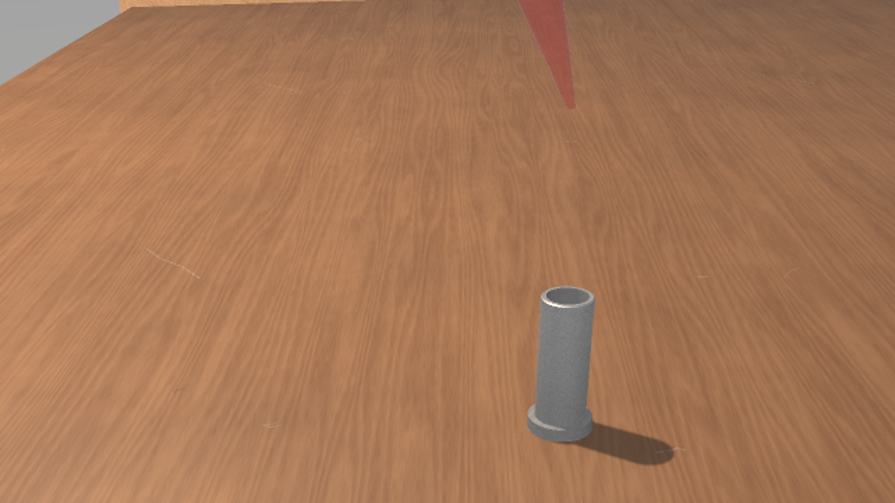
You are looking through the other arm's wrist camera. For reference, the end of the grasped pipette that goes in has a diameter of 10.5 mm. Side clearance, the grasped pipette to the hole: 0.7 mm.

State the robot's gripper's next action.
Tilt the grasped pipette's top 14° right and 30° away from the camera, pivoting on its bottom. Move the grasped pipette 2 mm right and 7 mm away from the camera. Then slide it straight in.
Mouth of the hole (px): (567, 296)
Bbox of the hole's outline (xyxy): [546, 287, 589, 304]
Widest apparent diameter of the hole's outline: 43 px
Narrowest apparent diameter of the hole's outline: 17 px
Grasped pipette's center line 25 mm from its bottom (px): (548, 26)
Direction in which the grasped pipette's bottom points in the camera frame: [0.38, 0.52, 0.76]
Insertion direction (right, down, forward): [0.04, 0.88, 0.48]
